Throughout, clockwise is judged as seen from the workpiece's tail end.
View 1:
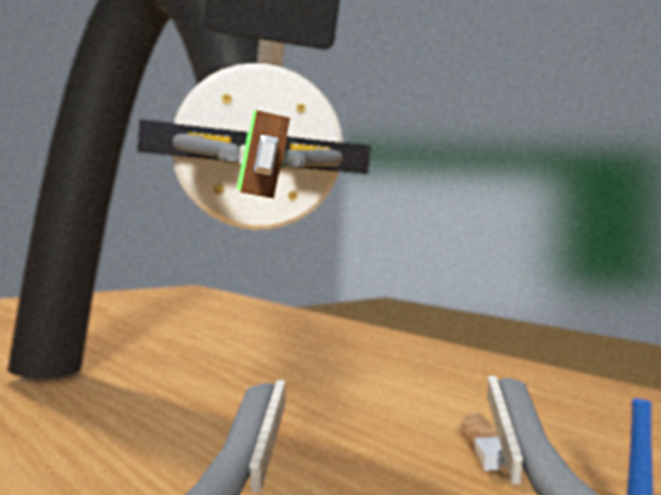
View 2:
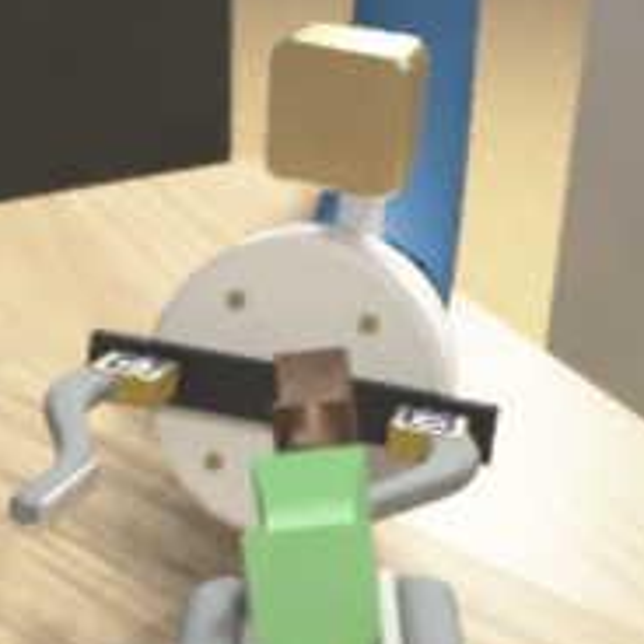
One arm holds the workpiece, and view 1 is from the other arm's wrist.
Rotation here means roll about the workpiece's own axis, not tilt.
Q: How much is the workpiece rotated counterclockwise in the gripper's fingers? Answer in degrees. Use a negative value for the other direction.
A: 6
